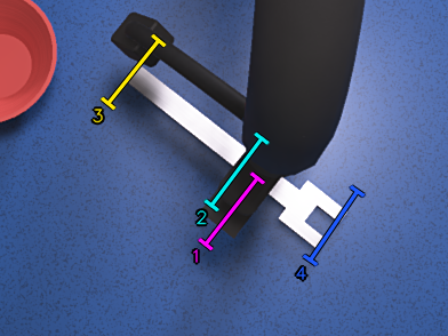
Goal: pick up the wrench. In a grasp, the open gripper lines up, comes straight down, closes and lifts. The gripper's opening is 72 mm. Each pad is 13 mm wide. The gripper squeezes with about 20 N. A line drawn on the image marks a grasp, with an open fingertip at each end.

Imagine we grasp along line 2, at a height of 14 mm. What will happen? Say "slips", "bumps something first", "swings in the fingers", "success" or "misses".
misses
